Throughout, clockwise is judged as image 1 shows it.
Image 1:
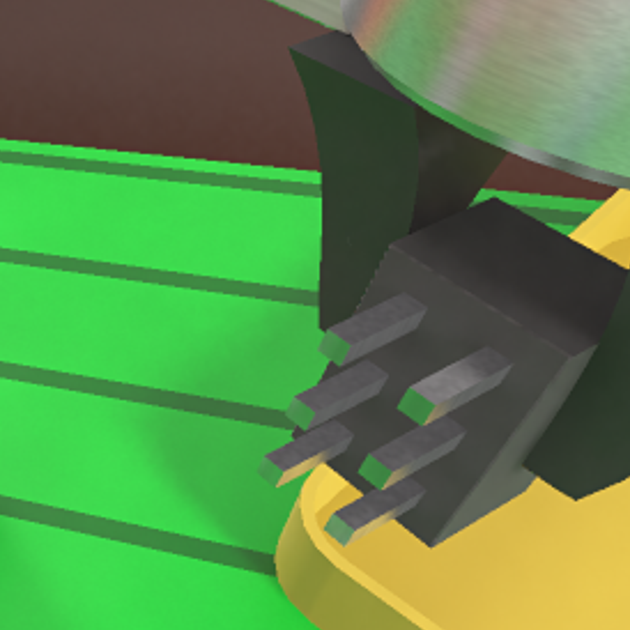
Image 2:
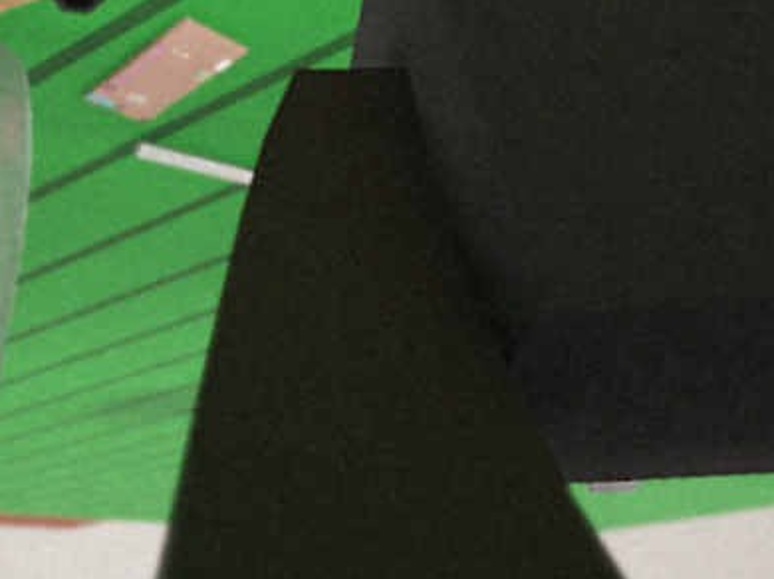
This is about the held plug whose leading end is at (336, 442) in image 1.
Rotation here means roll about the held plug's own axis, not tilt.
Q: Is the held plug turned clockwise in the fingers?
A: Yes
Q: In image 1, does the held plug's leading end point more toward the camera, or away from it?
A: Toward
